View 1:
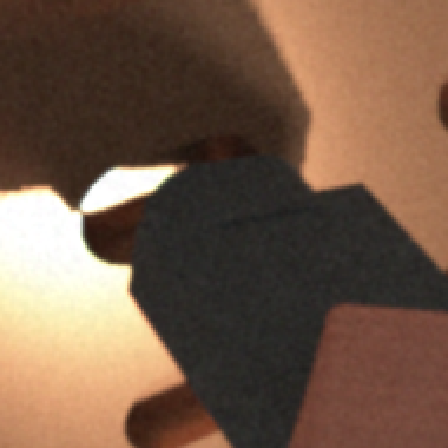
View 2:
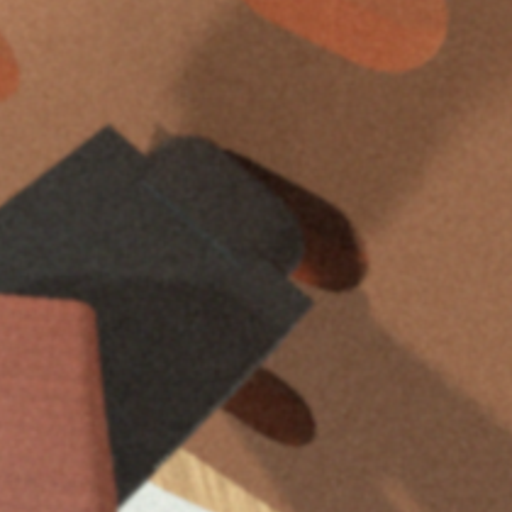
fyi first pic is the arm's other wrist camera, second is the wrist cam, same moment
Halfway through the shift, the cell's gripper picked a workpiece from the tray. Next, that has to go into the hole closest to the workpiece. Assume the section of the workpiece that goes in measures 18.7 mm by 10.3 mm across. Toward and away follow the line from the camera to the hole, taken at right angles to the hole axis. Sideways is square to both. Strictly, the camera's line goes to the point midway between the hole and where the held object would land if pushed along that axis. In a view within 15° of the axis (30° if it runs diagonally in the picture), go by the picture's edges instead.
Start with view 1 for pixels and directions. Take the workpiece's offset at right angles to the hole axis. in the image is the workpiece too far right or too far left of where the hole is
too far right

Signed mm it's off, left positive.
-3.8 mm

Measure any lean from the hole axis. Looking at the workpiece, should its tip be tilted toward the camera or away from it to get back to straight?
away

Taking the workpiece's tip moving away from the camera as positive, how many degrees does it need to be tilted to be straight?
6°

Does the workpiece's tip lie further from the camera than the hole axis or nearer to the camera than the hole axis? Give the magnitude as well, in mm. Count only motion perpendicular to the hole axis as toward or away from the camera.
further, 2.3 mm

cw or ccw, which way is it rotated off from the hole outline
cw

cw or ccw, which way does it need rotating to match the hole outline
ccw

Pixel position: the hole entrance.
x=175, y=201

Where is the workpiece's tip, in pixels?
x=218, y=197

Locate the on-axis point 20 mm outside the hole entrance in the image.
x=263, y=310

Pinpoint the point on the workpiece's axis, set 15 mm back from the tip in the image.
x=289, y=286

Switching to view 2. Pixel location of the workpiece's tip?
x=230, y=203

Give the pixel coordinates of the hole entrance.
x=274, y=220

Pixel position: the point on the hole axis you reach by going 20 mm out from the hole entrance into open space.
x=156, y=347

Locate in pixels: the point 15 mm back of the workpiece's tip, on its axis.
x=141, y=282

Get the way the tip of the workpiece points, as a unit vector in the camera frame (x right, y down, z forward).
[0.67, -0.52, 0.53]

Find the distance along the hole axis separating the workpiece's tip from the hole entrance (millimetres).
1.2 mm

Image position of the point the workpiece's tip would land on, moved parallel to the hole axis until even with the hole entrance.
x=237, y=196

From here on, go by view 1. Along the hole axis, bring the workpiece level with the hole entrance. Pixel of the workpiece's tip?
x=213, y=191
